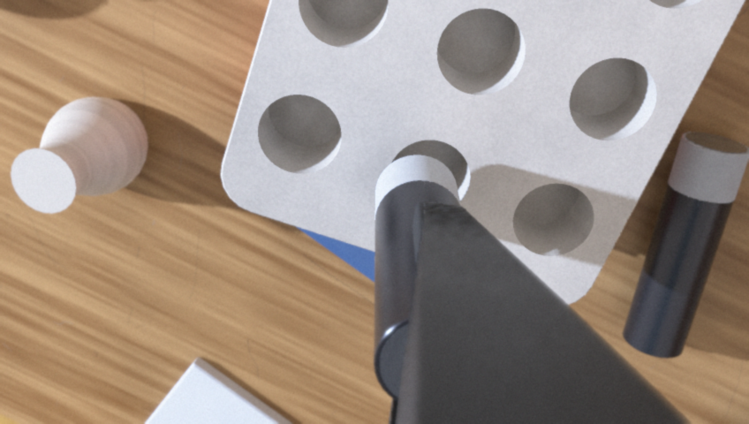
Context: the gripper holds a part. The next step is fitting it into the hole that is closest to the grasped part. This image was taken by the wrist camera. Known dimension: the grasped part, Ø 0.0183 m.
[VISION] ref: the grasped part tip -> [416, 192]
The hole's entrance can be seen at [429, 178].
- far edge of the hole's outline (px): [431, 215]
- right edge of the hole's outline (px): [470, 175]
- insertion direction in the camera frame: [0.02, -0.43, 0.90]
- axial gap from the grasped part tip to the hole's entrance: 7.2 mm
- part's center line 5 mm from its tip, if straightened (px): [416, 201]
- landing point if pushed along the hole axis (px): [415, 180]
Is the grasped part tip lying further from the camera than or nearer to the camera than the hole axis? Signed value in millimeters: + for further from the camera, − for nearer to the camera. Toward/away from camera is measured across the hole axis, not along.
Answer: 0.1
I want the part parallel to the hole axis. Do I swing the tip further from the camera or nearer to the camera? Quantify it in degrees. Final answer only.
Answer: 0°
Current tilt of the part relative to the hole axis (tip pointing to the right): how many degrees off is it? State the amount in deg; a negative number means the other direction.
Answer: -1
